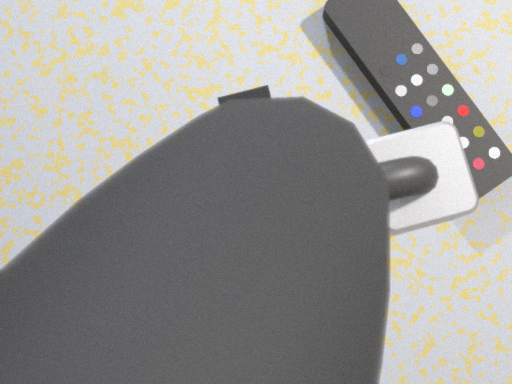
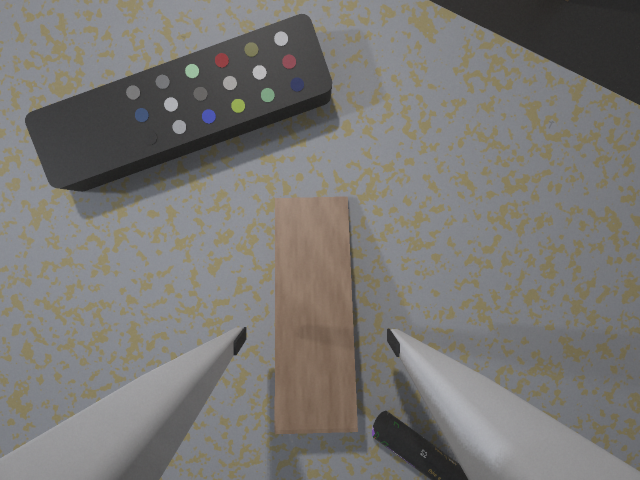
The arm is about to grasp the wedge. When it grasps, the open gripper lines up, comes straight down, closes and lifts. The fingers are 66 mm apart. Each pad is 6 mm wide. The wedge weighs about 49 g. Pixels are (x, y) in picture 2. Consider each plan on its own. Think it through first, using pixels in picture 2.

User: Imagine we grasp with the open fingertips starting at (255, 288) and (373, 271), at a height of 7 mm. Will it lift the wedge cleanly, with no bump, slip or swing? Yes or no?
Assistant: Way in: clear.
The fingers overlap it by 8 mm from their tips.
Width at the pads: 40 mm
Once gripped, the pads press on it about 5° from head-on.
Weight: about 49 g
Center of mass: (314, 333), 29 mm horizontally from the middle of where it's gripped
The pads can hold that.
Answer: Yes

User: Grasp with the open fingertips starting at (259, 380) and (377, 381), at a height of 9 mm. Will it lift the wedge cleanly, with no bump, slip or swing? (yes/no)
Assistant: Way in: clear.
The fingers overlap it by 19 mm from their tips.
Width at the pads: 40 mm
Once gripped, the pads press on it head-on.
Weight: about 49 g
Center of mass: (314, 333), 28 mm horizontally from the middle of where it's gripped
The pads can hold that.
Answer: yes

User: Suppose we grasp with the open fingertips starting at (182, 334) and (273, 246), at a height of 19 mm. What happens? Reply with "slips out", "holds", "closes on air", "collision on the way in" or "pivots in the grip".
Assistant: Way in: clear.
Between the pads: nothing. They close 9 mm short of it.
Answer: closes on air
